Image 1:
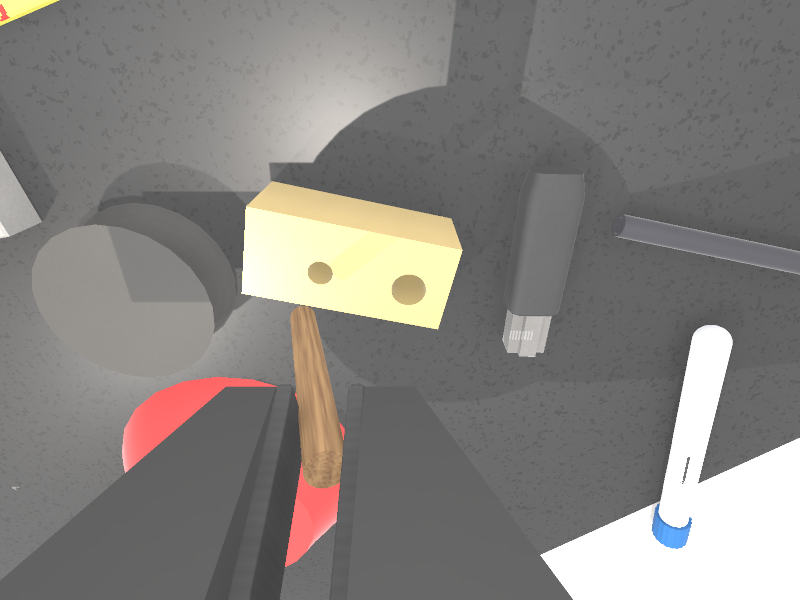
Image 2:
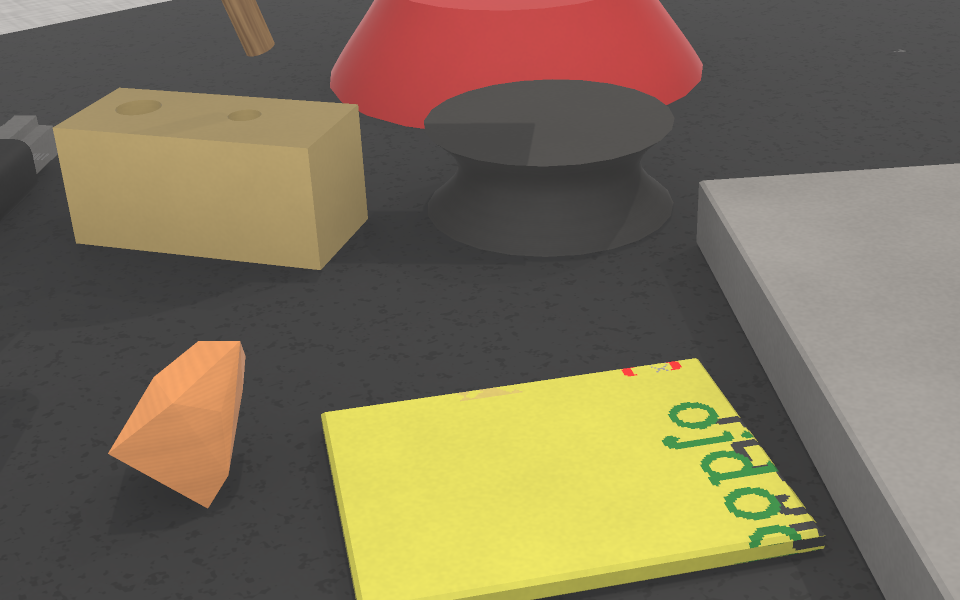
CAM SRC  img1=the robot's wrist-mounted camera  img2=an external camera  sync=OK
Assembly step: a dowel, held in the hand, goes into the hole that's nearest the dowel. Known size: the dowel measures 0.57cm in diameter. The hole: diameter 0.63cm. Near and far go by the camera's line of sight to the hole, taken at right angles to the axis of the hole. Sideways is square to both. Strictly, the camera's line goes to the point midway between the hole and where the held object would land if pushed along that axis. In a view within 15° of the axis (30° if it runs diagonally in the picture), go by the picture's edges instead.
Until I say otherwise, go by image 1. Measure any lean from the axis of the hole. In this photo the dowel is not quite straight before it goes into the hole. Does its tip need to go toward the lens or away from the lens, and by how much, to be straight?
Toward the lens, 14°

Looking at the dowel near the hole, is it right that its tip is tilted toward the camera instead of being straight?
No

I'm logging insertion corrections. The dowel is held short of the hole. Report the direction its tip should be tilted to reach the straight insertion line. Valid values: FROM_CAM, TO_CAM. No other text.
TO_CAM

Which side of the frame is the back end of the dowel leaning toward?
Right

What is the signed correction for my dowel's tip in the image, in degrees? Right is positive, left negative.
10°

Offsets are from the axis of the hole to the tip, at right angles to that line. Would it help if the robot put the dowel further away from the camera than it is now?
No

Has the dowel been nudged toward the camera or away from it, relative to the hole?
Away from it
